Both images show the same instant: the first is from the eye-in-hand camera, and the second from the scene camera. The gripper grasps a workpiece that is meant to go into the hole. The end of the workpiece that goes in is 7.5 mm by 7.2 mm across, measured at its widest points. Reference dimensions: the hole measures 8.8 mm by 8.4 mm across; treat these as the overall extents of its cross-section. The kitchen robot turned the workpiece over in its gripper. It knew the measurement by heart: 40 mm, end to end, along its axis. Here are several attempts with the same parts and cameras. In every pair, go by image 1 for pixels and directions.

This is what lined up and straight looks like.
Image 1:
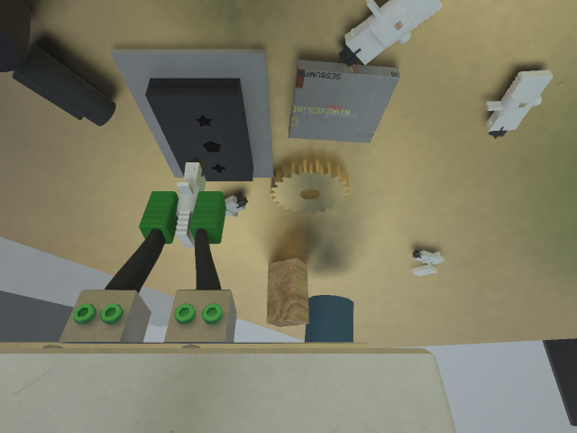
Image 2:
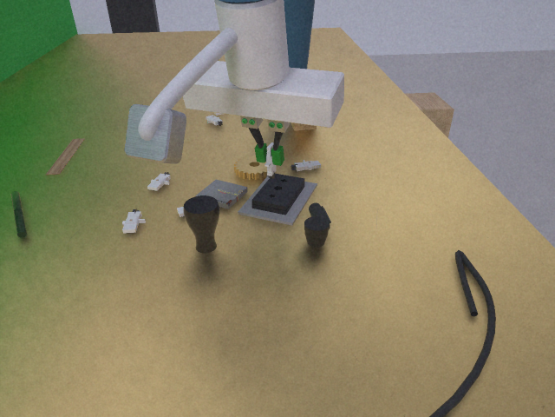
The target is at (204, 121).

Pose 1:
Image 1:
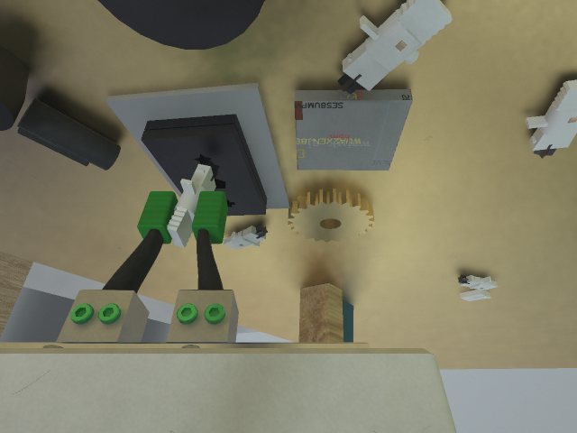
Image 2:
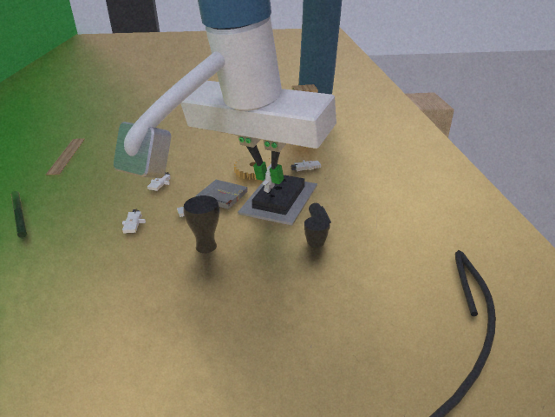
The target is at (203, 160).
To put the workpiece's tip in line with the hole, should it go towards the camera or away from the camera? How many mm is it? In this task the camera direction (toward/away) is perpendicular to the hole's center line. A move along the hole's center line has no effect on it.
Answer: 1.7 mm away
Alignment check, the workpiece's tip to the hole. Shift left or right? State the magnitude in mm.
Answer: 4.2 mm left

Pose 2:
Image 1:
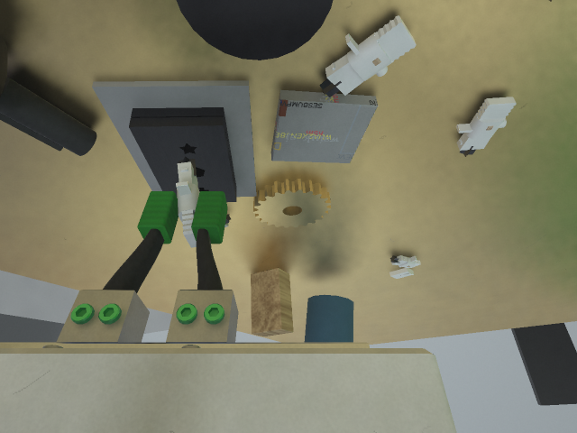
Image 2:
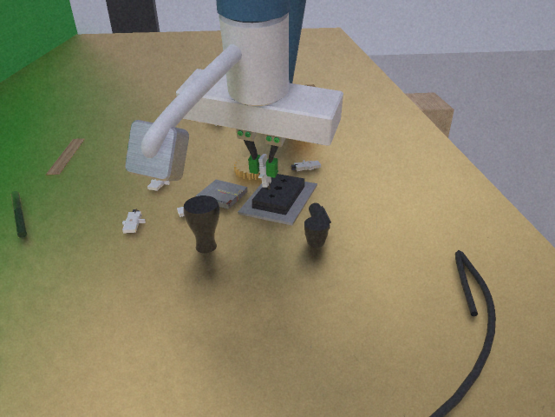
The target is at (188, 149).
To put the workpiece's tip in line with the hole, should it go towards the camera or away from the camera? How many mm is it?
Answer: 7.9 mm away
